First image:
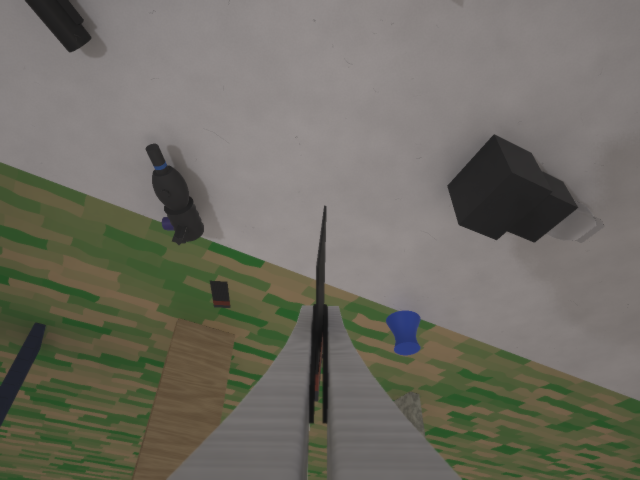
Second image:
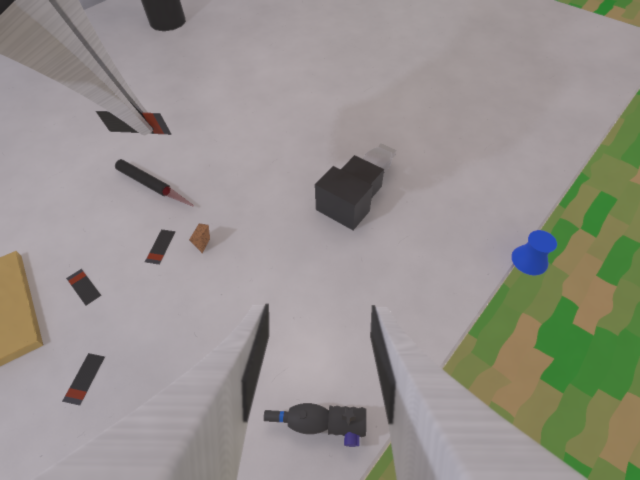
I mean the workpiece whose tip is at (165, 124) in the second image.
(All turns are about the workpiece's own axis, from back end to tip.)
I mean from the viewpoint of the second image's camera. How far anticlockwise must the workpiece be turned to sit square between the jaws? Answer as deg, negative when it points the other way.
-4
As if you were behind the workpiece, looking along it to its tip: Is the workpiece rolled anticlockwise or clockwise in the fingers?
Clockwise
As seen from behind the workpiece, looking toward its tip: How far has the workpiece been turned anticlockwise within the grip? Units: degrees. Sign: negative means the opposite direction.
-4
